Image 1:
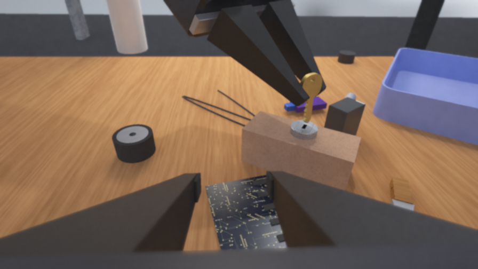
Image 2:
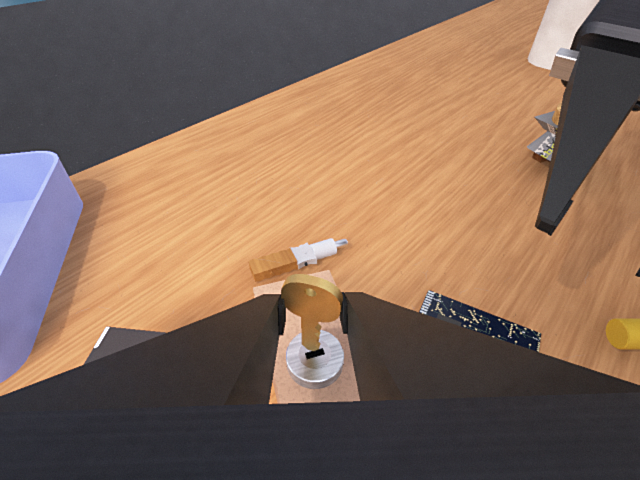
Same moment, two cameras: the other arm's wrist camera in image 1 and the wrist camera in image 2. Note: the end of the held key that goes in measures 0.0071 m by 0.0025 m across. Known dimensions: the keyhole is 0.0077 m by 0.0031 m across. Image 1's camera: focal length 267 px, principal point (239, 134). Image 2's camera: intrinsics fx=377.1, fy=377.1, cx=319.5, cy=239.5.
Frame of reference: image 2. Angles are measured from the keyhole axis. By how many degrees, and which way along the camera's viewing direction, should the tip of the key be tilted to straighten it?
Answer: 3° toward the camera
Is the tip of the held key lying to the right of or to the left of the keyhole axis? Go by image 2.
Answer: left
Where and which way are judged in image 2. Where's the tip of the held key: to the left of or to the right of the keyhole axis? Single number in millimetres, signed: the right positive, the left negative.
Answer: -1.4
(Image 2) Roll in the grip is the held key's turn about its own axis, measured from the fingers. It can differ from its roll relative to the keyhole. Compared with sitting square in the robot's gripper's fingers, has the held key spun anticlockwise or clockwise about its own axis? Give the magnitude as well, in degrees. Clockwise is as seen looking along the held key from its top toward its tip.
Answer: clockwise, 18°
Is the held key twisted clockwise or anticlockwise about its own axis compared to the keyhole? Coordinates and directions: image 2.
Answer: clockwise
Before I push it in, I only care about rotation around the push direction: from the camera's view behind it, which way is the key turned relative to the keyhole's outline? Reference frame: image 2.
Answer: Clockwise
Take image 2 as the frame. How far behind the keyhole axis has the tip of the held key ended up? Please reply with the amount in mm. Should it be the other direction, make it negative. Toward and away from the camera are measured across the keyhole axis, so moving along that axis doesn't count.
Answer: 0.4
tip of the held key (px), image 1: (306, 122)
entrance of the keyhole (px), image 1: (304, 126)
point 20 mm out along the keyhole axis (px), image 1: (308, 106)
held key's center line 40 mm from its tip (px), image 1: (311, 78)
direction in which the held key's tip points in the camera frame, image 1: [0.03, 0.85, 0.53]
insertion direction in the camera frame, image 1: [-0.02, 0.83, 0.55]
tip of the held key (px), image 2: (311, 347)
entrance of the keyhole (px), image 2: (314, 353)
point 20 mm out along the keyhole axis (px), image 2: (314, 325)
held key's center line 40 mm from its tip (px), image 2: (311, 287)
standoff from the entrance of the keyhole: 4.0 mm
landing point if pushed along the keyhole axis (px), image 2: (311, 352)
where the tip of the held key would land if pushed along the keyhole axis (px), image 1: (305, 126)
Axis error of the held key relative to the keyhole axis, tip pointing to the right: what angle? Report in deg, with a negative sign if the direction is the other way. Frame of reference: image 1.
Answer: 3
